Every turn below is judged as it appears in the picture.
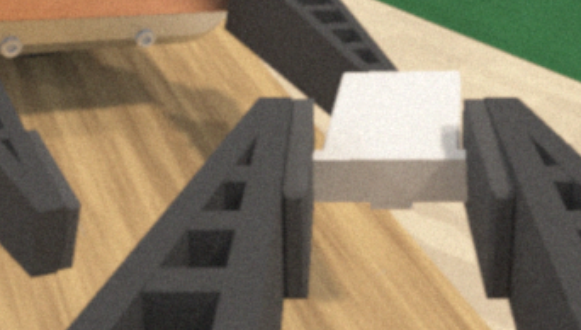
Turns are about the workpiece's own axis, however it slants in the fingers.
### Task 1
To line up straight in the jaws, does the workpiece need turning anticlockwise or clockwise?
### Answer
Clockwise
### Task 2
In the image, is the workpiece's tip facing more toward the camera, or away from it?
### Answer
Away
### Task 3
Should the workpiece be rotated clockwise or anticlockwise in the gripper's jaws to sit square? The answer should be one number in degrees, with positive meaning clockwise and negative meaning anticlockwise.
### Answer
+4
